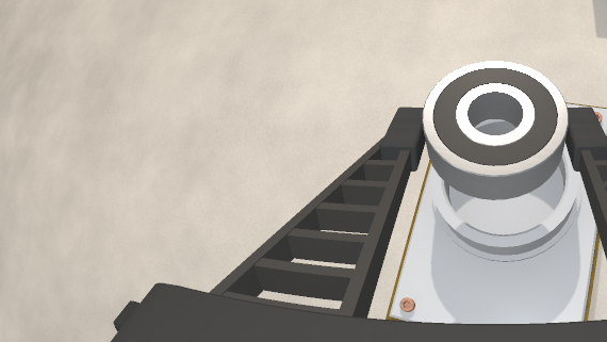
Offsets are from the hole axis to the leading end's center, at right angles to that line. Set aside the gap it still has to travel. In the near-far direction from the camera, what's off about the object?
It's too far from the camera.

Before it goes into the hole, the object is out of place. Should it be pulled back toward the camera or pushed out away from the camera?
Pulled back

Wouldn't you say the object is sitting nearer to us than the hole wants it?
No

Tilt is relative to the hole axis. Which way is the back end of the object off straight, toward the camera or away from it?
Away from the camera, by 10°.

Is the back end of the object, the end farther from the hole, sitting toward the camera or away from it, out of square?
Away from it

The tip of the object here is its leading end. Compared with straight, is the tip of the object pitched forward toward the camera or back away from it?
The tip is pitched forward toward the camera.

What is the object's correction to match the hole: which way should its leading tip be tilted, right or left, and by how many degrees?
Right, 5 degrees

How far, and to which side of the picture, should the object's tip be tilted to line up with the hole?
5° to the right

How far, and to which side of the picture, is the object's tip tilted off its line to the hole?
5° to the left

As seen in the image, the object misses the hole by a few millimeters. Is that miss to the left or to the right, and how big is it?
To the left, 1.2 mm

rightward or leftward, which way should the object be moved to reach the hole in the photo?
rightward
